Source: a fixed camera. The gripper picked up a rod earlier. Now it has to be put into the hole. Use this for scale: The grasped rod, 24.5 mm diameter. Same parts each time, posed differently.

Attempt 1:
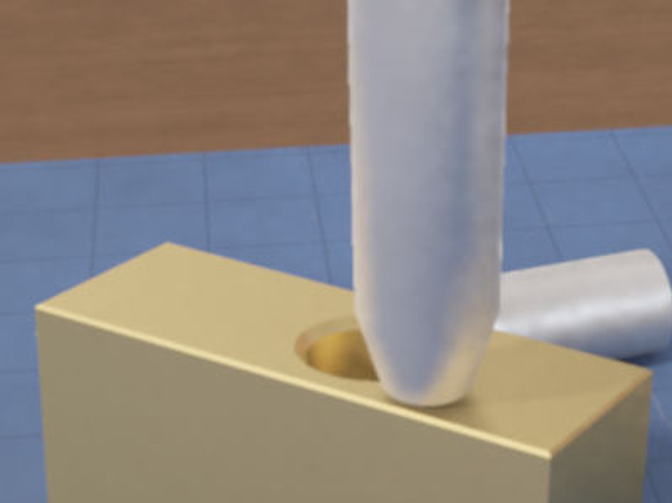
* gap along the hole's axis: 2.2 mm

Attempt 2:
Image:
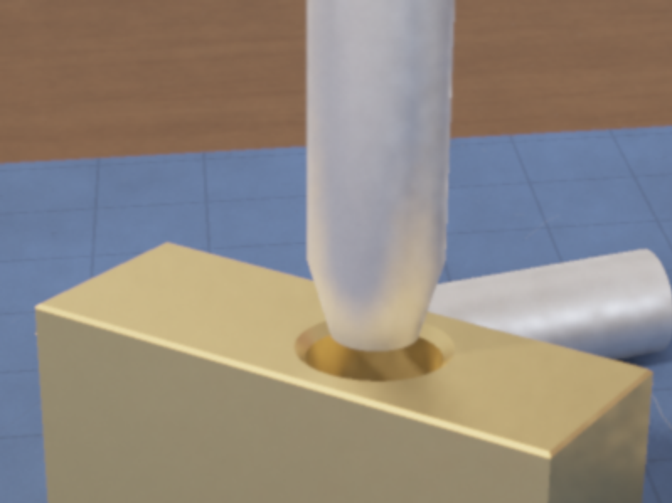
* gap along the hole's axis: 2.9 mm

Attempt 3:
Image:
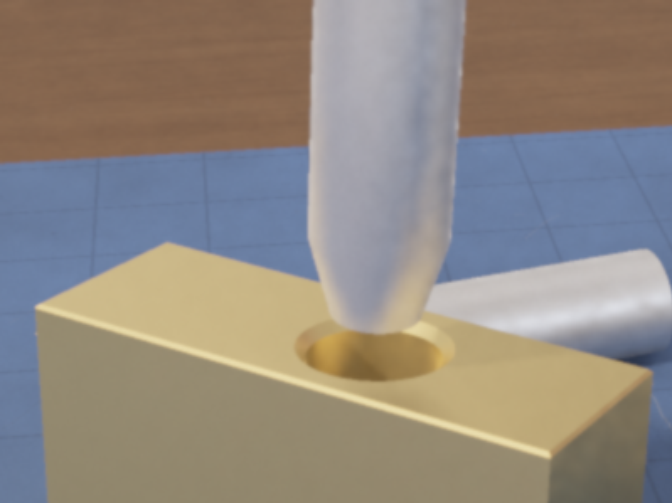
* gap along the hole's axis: 10.1 mm

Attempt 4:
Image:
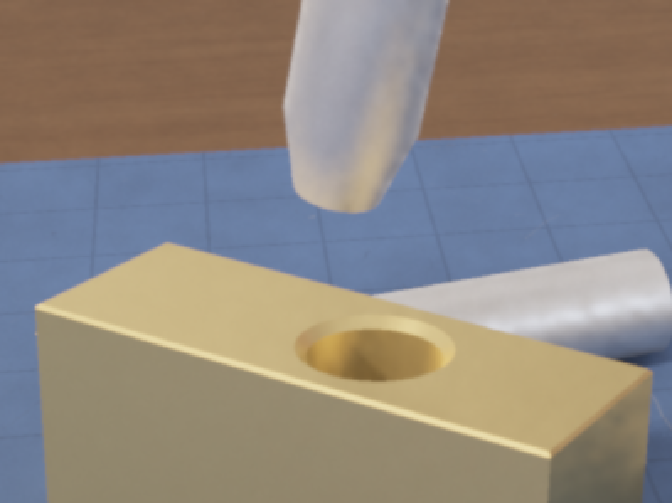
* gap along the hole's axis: 23.9 mm

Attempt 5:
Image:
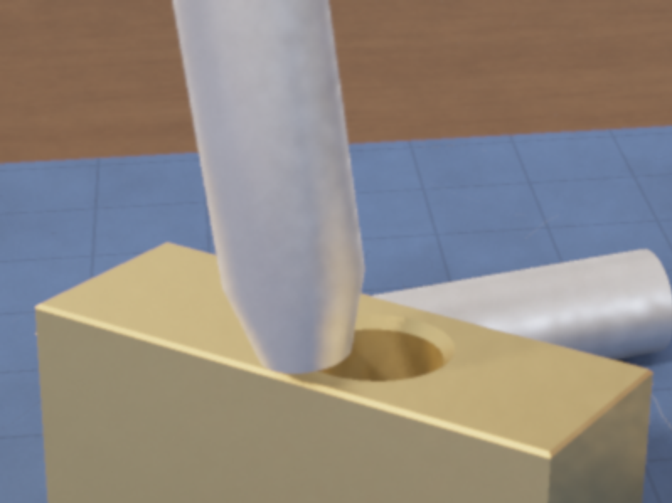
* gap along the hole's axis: 3.8 mm

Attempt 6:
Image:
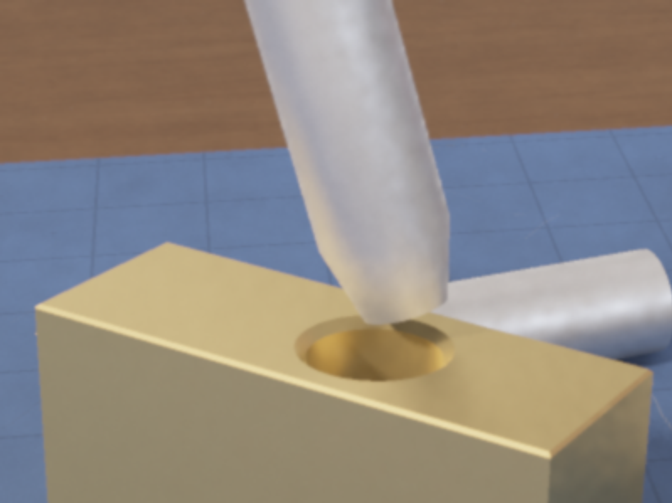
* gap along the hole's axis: 4.3 mm

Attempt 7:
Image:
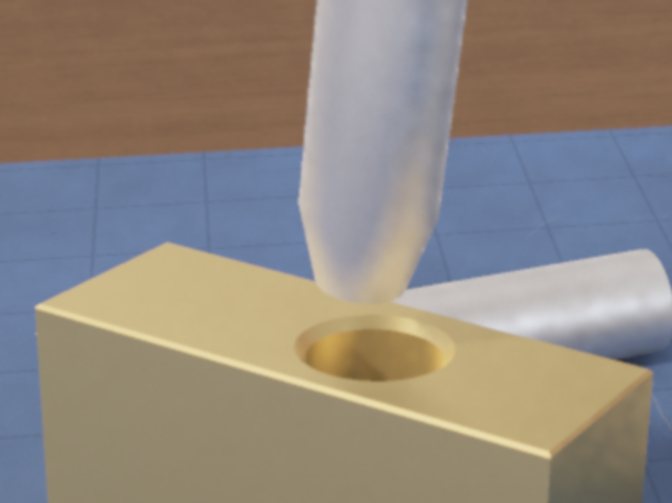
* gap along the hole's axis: 12.1 mm

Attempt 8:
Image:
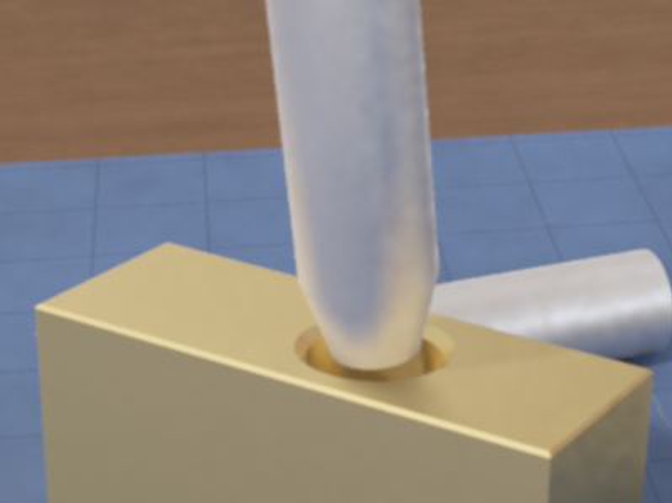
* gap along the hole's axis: 2.7 mm
